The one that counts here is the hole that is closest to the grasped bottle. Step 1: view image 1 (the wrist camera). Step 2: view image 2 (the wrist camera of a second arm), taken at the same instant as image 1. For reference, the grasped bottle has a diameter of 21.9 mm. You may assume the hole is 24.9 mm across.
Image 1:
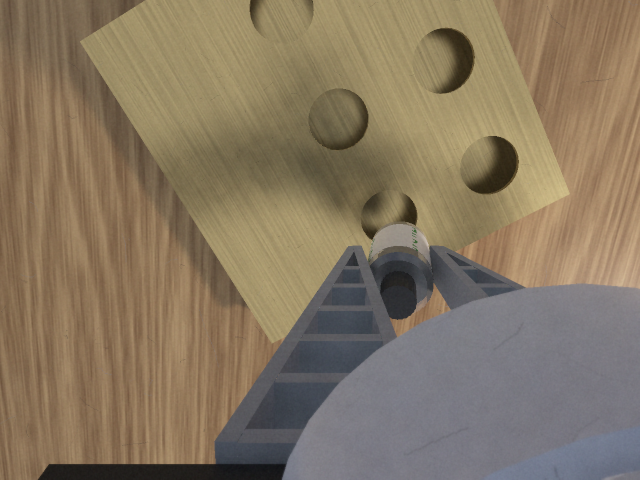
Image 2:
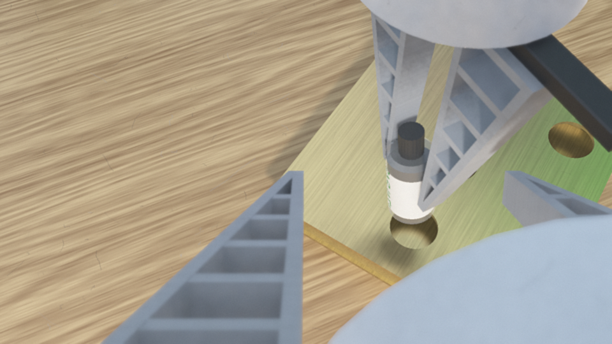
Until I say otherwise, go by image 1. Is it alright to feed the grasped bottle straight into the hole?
Not yet. Tilt the grasped bottle's rear end 11 deg to the right, pivoting on its leading end. Move the grasped bottle 5.1 mm toward the top of the picture. Then slide it straight in.

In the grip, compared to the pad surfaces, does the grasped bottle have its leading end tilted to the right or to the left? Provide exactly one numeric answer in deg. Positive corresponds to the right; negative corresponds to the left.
10
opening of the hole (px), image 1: (389, 218)
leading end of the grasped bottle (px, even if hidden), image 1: (399, 247)
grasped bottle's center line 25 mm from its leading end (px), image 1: (398, 269)
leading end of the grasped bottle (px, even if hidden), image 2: (411, 207)
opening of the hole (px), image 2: (413, 226)
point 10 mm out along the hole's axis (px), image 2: (416, 218)
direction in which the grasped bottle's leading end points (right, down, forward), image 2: [0.14, 0.64, 0.76]
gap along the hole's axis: 26.2 mm
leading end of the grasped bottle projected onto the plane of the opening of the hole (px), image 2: (405, 231)
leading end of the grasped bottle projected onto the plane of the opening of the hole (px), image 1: (388, 229)
